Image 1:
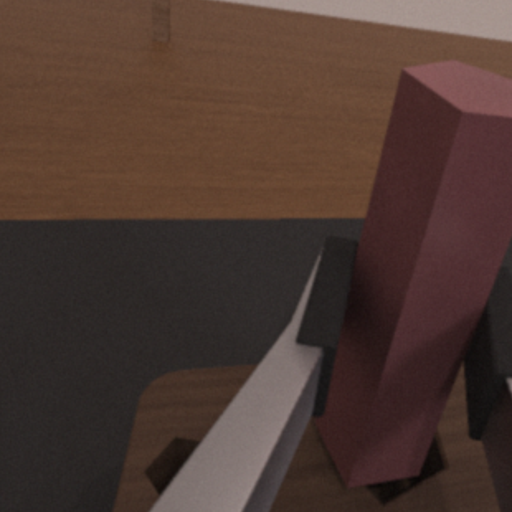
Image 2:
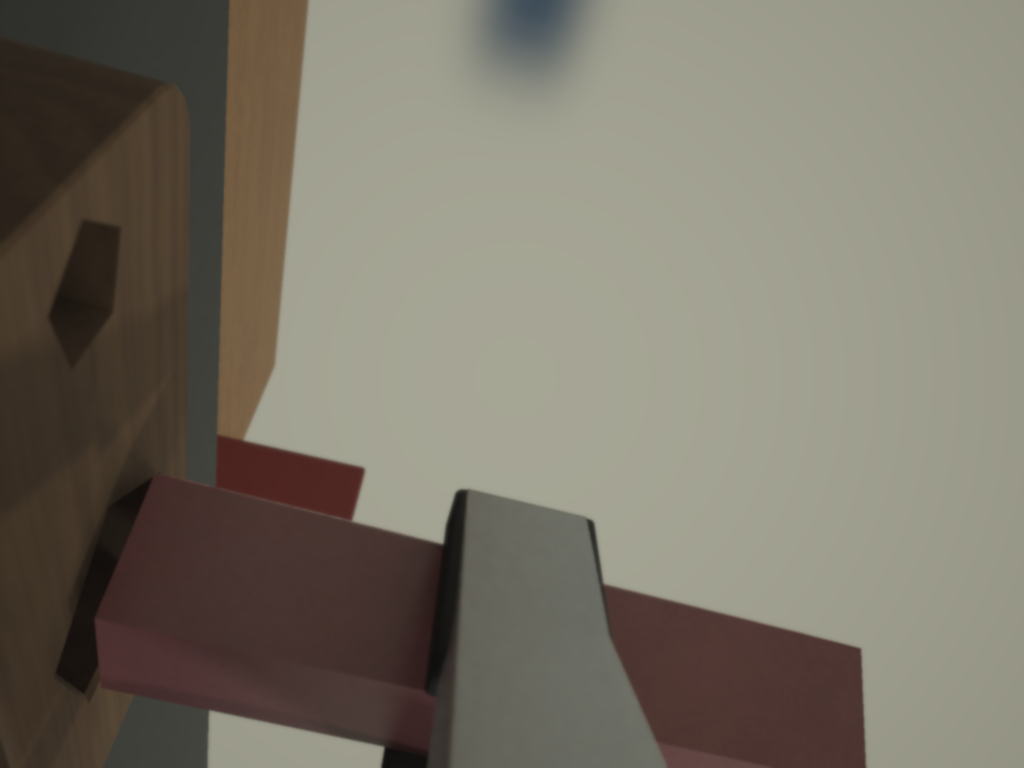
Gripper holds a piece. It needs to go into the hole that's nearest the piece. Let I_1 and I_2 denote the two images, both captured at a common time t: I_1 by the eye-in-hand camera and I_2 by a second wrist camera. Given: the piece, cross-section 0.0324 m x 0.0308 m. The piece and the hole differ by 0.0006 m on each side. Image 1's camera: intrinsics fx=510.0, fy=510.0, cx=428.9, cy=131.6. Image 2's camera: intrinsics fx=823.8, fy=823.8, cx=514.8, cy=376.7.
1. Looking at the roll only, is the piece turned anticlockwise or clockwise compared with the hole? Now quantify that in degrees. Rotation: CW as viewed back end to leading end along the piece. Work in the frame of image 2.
16° clockwise
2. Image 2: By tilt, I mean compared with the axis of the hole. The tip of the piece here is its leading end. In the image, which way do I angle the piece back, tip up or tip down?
Tip down
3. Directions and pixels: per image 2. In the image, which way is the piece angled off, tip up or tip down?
Tip up
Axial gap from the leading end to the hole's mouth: 3.9 mm
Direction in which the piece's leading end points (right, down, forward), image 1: [-0.25, 0.88, 0.40]
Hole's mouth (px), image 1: (390, 438)
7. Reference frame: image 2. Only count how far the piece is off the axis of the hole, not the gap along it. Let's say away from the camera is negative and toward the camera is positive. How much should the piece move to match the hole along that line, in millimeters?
-5.2 mm
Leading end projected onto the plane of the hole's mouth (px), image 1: (370, 441)
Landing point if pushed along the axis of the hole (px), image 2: (112, 562)
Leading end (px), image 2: (140, 568)
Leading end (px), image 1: (373, 432)
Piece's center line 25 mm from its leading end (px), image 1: (392, 372)
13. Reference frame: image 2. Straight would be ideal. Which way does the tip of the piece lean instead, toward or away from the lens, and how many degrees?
Toward the lens, 2°
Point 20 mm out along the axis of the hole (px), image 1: (403, 392)
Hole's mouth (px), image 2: (115, 585)
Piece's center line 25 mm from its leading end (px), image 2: (309, 607)
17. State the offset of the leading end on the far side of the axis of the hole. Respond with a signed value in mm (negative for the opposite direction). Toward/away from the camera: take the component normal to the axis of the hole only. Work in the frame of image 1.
-2.8
